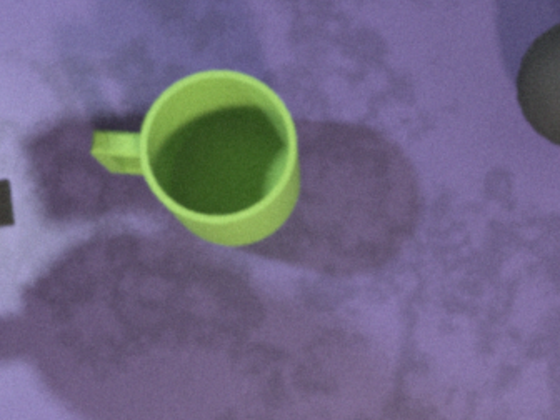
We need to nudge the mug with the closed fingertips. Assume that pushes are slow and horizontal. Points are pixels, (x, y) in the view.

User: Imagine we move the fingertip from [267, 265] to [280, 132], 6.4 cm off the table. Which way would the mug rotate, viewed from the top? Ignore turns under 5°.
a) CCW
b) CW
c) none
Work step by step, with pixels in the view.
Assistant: In the view, it goes mostly up.
The center of mass is at [216, 165]. Projected to the push's height, it's at [210, 152].
The push's line passes right of the center of mass.
Pushing up, right of the center of mass, turns it counterclockwise.
Answer: a
